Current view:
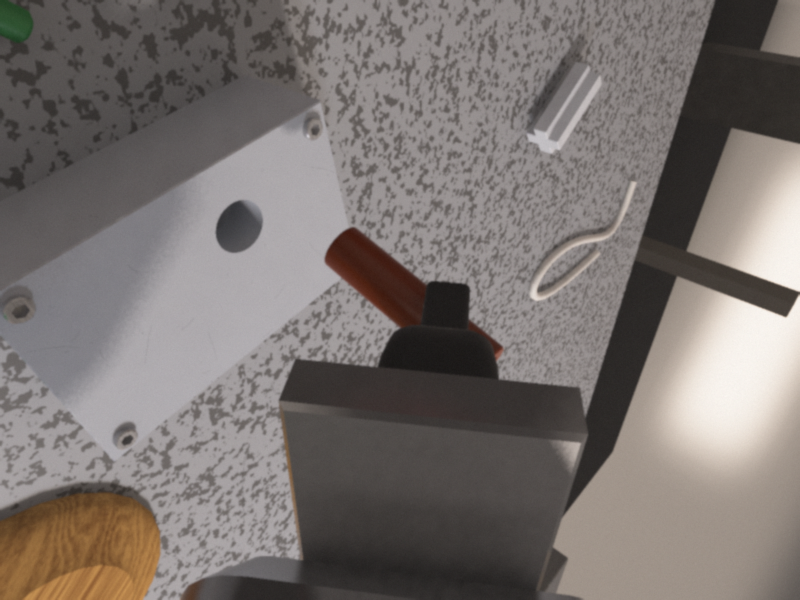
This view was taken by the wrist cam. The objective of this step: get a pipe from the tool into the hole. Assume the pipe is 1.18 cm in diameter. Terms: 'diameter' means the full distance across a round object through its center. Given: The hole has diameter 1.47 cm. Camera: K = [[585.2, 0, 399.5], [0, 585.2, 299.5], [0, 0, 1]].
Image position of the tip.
[341, 246]

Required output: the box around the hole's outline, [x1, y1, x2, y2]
[215, 199, 262, 252]

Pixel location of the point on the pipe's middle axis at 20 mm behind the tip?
[401, 296]

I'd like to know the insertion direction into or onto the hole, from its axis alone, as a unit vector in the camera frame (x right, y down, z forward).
[-0.75, -0.40, 0.53]

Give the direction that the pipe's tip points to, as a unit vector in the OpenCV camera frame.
[-0.73, -0.61, 0.30]

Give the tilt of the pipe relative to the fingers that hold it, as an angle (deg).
60°

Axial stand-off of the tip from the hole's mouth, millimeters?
29 mm

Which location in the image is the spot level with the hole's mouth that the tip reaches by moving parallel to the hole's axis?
[268, 209]

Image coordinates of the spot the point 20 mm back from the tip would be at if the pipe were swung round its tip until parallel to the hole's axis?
[403, 278]

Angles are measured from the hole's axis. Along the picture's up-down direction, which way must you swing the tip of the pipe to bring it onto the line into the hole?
Downward

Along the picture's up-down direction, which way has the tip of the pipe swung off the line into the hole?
Upward

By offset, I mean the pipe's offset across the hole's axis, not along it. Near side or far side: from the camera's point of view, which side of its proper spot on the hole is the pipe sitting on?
Far side

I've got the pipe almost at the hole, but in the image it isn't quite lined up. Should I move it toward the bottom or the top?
bottom

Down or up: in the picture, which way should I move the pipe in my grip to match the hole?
down

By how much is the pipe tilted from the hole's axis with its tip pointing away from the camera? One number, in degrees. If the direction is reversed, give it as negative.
-14

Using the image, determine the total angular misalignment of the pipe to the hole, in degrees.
18°
